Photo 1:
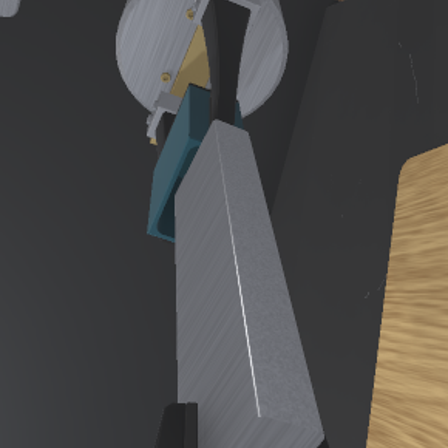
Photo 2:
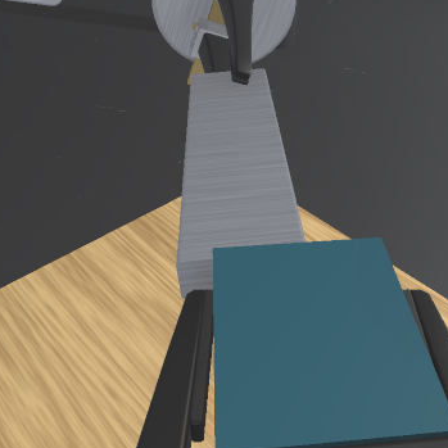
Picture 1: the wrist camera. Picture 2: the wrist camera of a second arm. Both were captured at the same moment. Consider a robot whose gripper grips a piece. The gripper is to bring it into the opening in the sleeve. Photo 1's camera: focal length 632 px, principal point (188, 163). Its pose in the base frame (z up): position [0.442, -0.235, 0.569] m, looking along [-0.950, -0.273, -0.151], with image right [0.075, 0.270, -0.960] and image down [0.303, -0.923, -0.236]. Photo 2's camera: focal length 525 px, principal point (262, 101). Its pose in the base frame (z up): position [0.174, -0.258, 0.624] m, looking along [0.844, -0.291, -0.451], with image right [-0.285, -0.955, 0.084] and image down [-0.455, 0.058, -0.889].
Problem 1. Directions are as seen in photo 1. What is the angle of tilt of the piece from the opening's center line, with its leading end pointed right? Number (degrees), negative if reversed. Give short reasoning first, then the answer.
Leading end at (210, 166)
50 mm back along its center line: (223, 269)
If it were straight, that would be at (216, 267)
The difference has a component of 6.9 px right
At about 4.24 px/mm, that's 6.9 / 4.24 = 1.6 mm
Its tail end leans asin(1.6 / 50) = 2° that way, so its leading end points left
Answer: -2
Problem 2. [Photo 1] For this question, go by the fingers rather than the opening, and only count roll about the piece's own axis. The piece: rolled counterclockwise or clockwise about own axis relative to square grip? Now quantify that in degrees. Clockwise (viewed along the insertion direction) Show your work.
Across its leading end, its midline runs from (193, 159) to (228, 173)
Square in the fingers, that would run from (191, 166) to (230, 166)
So it's rolled about 23° clockwise
Answer: clockwise, 23°
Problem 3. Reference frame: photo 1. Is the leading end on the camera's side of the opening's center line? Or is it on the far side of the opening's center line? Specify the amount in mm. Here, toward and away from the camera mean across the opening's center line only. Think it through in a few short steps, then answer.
Photo 1: leading end at (210, 166), opening at (195, 197)
Photo 2: leading end at (244, 274), opening at (296, 272)
Let g be the gap along the axis, d the offset away from photo 1's camera, and s the offset to the right in photo 1
s ≈ 4.9 mm
In photo 1 it looks -9.3 mm out along the axis: 0.52 g + 0.86 d - 0.02 s = -9.3
In photo 2 it looks 1.7 mm out along the axis: 0.74 g - 0.37 d - 0.57 s = 1.7
Solving: g = 0.6 mm, d = -11.0 mm
Answer: camera's side, 11.0 mm
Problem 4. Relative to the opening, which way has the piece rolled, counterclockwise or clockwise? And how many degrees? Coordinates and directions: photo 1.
clockwise, 3°
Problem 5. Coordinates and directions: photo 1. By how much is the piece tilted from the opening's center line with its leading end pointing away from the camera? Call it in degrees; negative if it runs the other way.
-1
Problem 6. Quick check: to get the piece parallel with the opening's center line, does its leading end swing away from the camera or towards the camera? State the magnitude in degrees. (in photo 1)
away, 1°
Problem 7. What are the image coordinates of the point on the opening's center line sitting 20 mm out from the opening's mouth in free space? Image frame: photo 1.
(196, 233)
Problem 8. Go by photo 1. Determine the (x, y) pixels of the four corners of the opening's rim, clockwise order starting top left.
(192, 143), (241, 160), (199, 246), (153, 231)
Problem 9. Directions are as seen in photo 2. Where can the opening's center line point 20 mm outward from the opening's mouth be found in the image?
(285, 214)
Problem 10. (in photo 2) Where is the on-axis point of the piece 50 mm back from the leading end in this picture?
(235, 157)
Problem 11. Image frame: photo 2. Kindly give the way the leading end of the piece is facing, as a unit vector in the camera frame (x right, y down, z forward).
[0.09, 0.45, -0.89]
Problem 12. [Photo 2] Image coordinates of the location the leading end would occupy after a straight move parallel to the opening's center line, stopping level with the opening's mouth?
(244, 276)
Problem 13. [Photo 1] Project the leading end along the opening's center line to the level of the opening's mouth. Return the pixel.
(210, 165)
